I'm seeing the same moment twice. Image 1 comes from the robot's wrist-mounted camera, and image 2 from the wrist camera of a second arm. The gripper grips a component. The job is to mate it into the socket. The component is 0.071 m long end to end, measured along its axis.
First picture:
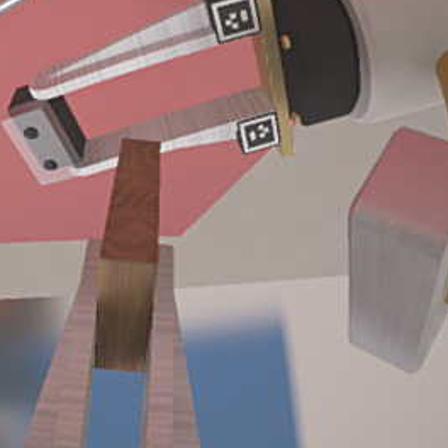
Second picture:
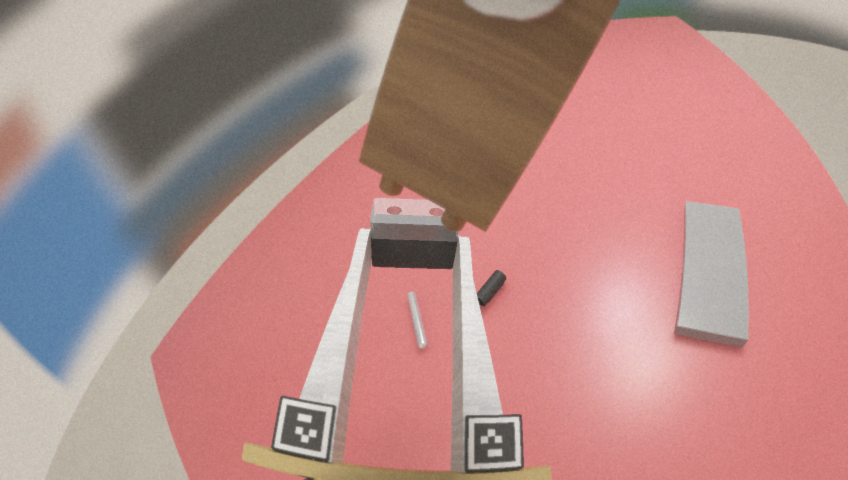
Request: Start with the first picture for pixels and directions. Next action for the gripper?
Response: Swing the component's tail end 3° right and 16° away from the camera, pivoting on its tip. Roll it 24° counterclockwise, as seen from its tail end. Shift the component 35.6 mm left and 21.9 mm away from the camera. Then push it straight in.

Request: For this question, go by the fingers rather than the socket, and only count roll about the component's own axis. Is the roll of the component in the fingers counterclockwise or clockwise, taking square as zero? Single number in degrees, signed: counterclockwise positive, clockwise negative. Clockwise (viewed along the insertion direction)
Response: 0
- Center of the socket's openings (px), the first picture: [41, 149]
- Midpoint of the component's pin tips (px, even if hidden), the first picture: [138, 176]
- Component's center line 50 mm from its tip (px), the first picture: [128, 265]
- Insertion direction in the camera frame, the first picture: [0.05, -0.75, 0.66]
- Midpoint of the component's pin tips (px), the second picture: [420, 206]
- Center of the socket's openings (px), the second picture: [415, 211]
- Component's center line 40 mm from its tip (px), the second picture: [491, 45]
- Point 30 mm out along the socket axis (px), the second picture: [420, 140]
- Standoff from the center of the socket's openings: 29.4 mm
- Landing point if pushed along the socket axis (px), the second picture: [413, 289]
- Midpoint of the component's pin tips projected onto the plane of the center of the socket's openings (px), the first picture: [142, 123]

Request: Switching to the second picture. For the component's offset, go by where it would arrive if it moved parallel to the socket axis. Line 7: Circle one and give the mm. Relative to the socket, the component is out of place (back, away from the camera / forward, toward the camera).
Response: Forward, toward the camera, 41.8 mm

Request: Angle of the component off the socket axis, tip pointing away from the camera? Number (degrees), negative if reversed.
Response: 5

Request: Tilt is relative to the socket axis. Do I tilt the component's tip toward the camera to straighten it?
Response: Yes.
